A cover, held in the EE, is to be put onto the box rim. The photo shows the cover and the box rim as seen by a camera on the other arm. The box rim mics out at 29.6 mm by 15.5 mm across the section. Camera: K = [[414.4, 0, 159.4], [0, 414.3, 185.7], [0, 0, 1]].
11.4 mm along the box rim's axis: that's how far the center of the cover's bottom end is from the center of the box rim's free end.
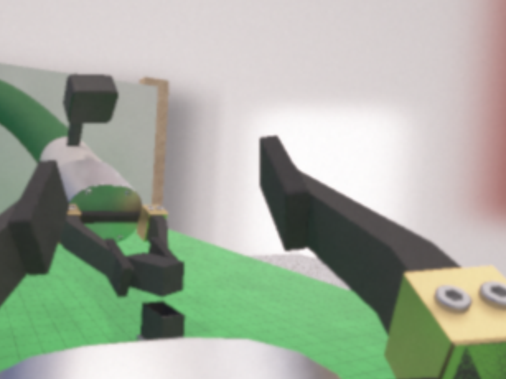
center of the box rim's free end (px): [162, 308]
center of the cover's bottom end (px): [151, 287]
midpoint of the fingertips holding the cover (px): [151, 280]
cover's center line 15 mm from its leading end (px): [152, 264]
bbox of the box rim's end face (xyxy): [141, 300, 185, 317]
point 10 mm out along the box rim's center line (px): [163, 293]
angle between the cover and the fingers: 72°
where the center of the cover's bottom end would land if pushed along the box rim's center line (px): [150, 305]

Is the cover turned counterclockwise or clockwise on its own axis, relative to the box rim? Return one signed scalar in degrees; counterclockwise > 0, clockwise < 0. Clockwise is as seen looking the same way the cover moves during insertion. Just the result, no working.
23

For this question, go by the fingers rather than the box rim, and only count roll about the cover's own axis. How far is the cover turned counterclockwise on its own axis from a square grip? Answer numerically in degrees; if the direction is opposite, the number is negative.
23

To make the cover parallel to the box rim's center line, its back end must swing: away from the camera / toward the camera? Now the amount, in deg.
away, 1°

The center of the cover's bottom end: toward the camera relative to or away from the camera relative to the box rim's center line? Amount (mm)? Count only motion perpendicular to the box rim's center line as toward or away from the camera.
Unclear from this view: probably between 4.0 mm toward and 10.0 mm away. A closer look or another angle would help.
